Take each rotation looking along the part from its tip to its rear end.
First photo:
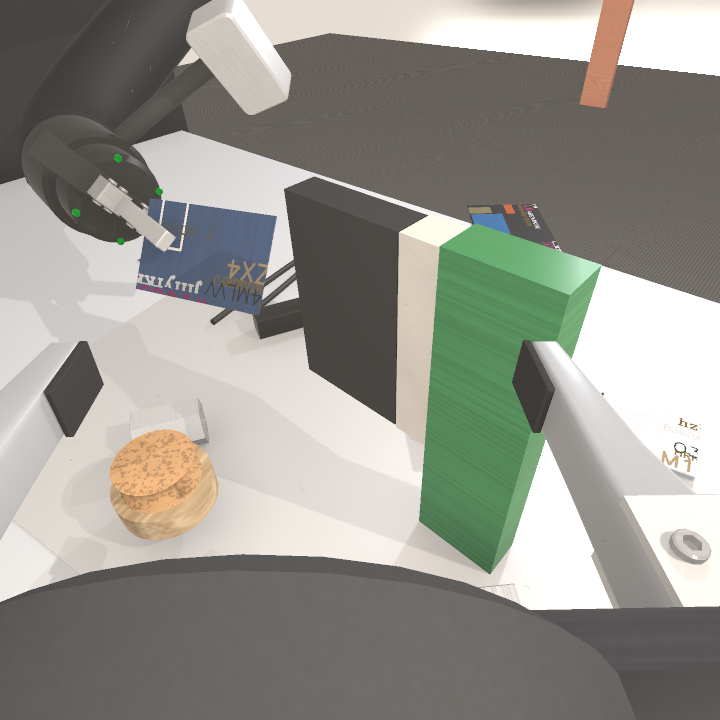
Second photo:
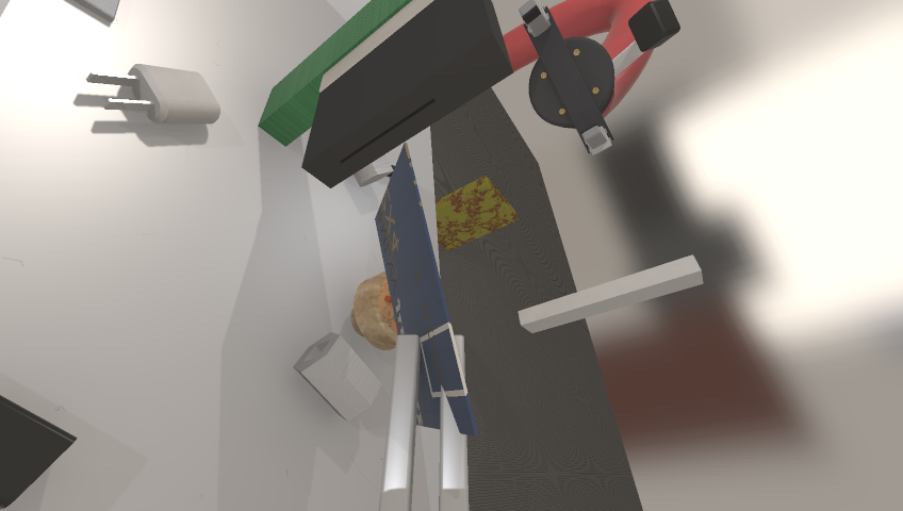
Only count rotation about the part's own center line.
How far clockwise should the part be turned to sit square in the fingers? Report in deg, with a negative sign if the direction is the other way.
+20
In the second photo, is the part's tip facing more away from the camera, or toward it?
Away
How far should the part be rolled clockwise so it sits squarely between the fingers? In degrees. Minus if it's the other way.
+20
